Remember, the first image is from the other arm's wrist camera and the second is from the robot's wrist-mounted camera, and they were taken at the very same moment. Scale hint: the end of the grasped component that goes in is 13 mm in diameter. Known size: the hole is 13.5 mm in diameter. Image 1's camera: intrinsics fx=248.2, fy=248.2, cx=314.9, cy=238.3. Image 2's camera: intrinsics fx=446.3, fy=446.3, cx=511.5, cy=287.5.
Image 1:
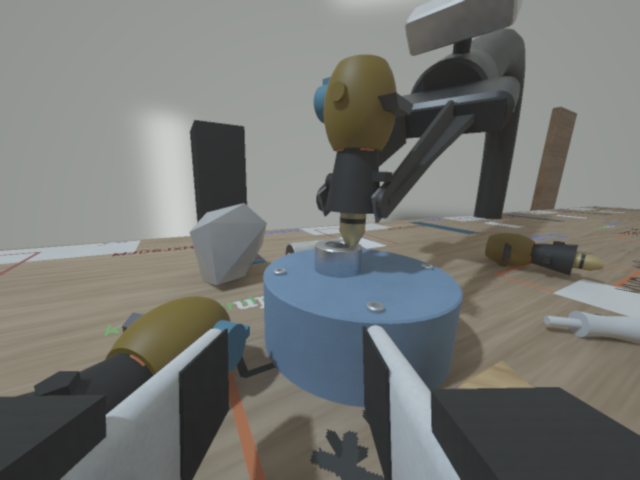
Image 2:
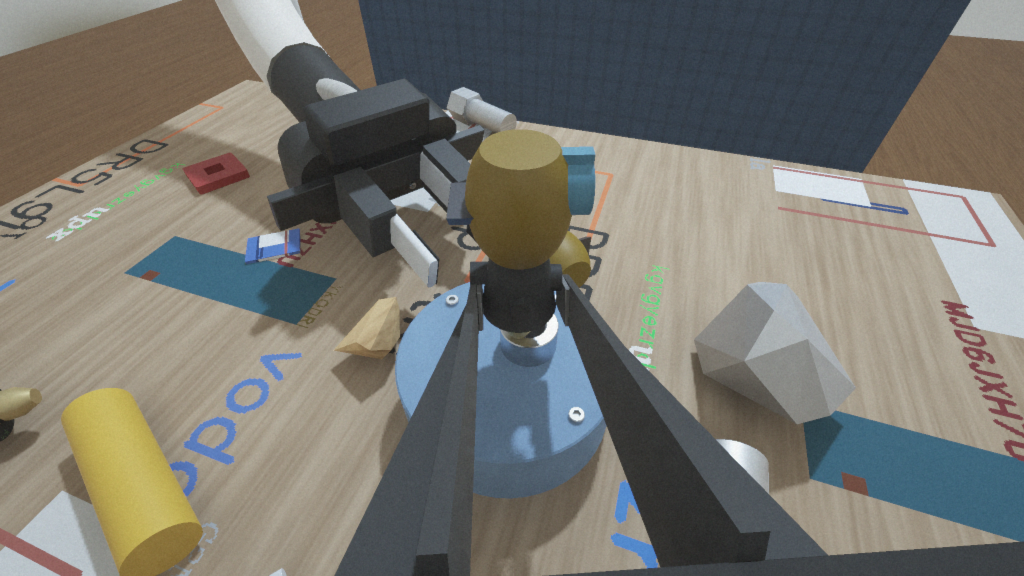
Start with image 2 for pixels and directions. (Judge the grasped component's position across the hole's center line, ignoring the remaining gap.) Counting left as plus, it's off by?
4.2 mm
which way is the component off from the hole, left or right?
left
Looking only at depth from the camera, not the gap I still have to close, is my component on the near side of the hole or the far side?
It's on the near side.
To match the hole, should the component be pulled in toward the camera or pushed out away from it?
Pushed out
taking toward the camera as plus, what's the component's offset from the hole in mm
+4.9 mm
